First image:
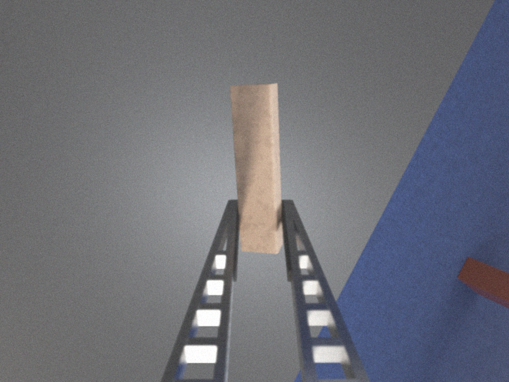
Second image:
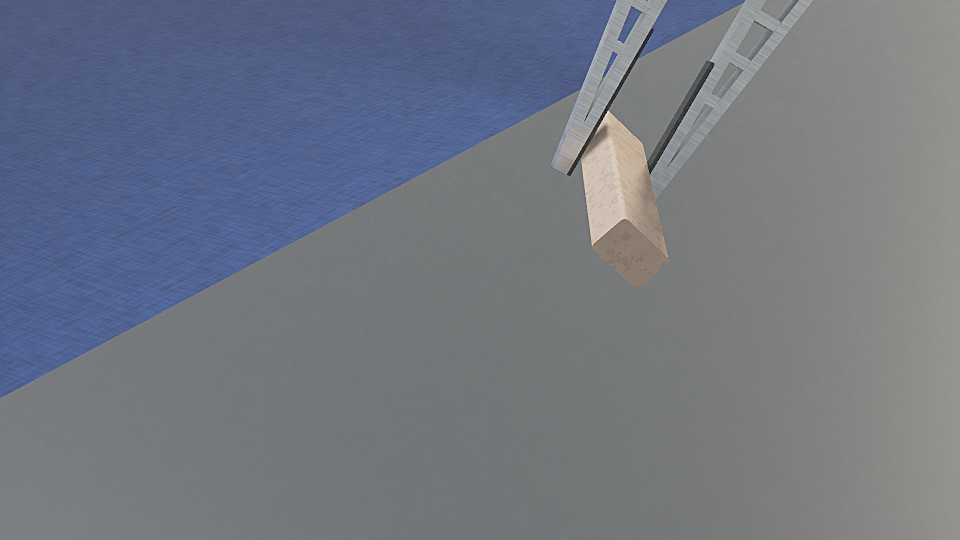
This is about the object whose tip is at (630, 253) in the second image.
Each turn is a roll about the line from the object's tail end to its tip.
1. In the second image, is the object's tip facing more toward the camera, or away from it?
toward
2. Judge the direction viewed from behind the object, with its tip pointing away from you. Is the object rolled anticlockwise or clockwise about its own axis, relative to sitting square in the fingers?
anticlockwise
